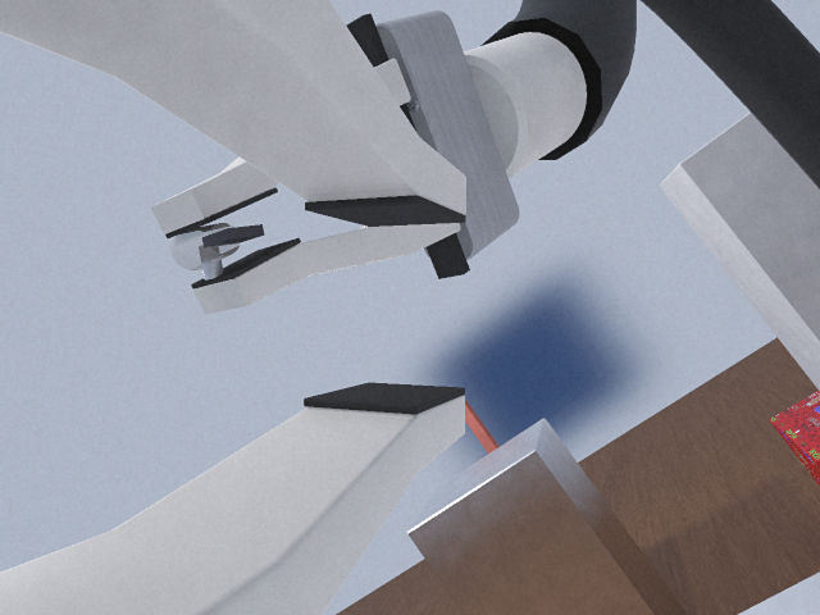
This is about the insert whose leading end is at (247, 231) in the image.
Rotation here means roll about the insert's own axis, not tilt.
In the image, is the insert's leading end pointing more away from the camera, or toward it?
toward
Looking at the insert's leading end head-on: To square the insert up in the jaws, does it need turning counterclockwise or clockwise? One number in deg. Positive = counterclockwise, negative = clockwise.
16.4
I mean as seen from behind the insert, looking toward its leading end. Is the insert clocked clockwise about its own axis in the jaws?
no
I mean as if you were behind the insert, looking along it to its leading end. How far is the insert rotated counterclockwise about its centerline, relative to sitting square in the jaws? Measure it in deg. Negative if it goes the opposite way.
16.4
